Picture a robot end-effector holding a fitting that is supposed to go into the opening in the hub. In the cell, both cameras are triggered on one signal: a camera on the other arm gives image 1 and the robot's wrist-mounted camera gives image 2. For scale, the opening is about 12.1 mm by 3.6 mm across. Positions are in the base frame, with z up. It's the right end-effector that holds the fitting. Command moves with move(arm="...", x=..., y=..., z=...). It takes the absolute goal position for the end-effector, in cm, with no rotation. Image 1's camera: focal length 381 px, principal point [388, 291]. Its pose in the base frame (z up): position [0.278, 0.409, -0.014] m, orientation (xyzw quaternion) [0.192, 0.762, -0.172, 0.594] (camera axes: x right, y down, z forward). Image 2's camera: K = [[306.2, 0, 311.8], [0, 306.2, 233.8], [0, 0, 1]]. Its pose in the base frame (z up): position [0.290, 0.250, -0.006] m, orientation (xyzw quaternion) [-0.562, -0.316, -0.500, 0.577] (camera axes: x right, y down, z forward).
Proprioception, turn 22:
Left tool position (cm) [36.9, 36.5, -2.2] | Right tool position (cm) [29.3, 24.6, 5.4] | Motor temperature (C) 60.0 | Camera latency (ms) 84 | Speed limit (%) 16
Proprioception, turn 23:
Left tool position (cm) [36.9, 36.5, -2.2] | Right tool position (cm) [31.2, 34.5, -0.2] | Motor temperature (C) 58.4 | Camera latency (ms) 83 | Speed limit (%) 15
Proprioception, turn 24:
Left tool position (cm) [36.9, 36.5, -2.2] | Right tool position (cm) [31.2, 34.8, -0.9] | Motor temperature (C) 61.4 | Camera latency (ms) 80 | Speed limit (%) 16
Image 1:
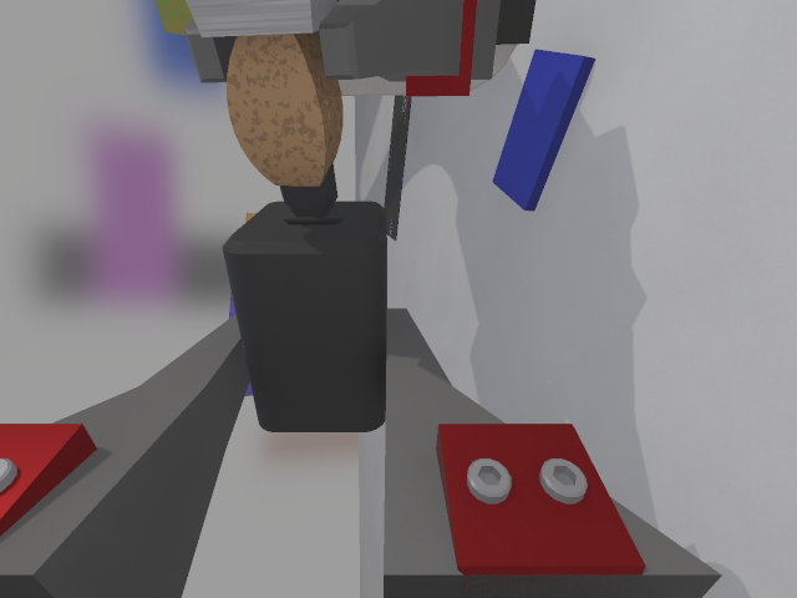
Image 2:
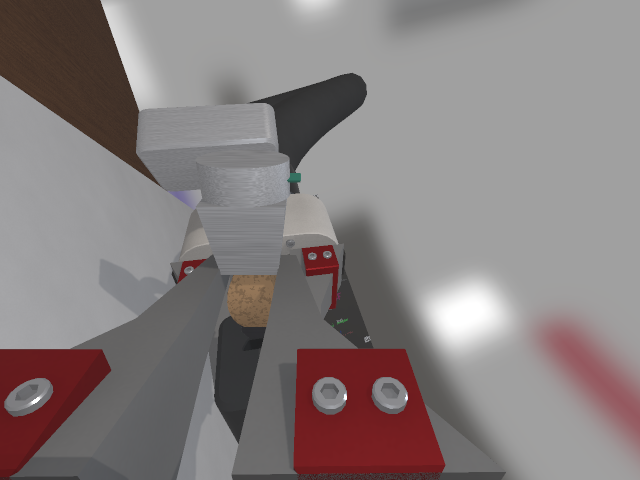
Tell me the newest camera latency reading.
80 ms

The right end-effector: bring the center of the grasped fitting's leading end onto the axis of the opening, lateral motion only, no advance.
move(arm="right", x=31.3, y=34.7, z=-0.9)
